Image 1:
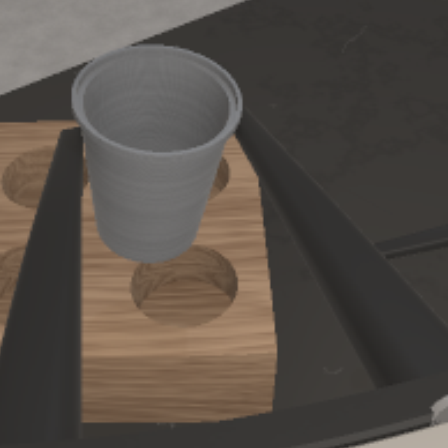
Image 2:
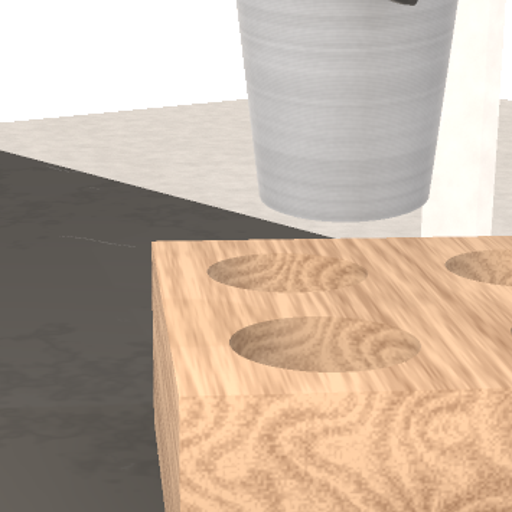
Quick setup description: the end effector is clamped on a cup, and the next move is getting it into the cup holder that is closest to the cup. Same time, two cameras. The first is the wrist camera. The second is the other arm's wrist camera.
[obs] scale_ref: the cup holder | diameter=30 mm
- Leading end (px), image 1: (147, 222)
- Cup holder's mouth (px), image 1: (184, 283)
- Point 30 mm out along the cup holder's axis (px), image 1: (178, 211)
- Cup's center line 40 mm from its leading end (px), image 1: (156, 108)
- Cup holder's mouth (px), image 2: (324, 342)
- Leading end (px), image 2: (343, 193)
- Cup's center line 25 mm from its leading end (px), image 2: (346, 34)
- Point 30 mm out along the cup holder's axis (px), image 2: (329, 151)
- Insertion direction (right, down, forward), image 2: [-0.01, 0.95, 0.32]
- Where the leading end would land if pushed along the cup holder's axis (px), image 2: (340, 326)
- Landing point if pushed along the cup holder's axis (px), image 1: (153, 274)
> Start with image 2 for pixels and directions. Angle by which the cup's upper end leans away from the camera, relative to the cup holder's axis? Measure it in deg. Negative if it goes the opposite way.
-8
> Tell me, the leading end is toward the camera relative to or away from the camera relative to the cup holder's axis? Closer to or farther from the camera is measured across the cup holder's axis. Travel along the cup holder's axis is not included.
Away
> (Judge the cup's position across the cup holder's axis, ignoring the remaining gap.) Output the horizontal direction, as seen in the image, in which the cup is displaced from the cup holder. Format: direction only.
right
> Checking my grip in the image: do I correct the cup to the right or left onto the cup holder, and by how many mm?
Left, 2 mm
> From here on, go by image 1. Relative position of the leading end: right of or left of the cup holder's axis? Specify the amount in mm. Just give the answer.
Left, 8 mm
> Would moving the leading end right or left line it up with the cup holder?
Right
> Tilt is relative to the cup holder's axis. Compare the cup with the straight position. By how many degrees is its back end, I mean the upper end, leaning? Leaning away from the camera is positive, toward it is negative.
-3°
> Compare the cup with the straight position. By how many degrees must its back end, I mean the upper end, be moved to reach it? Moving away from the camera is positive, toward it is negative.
+3°
